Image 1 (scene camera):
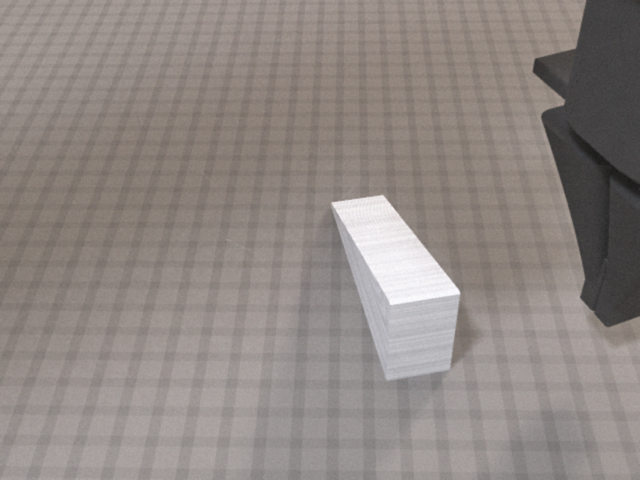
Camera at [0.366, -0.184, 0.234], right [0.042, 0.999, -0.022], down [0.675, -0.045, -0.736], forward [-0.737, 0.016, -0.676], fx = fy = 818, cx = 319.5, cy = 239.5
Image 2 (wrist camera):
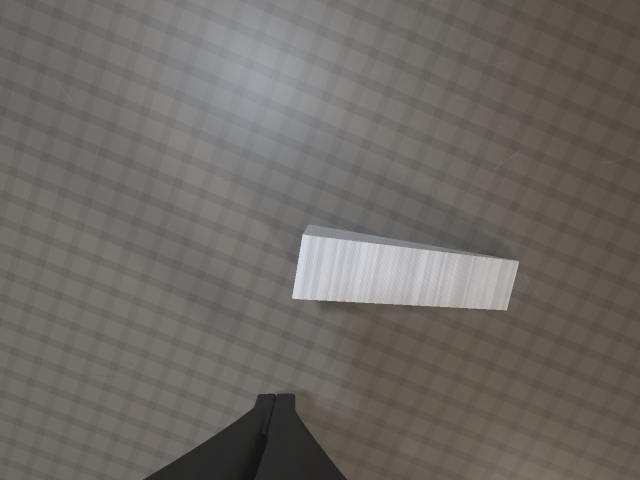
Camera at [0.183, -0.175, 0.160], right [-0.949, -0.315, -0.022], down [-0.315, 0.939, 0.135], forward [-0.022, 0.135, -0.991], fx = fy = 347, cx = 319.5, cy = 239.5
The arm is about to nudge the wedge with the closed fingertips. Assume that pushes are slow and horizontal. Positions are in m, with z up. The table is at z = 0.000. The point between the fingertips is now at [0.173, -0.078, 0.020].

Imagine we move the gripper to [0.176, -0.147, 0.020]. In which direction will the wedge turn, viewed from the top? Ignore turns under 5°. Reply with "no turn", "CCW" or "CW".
CW

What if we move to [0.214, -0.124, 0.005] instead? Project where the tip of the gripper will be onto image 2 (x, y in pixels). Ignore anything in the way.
[227, 276]

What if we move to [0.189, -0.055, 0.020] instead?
[228, 444]

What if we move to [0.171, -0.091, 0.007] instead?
[294, 370]
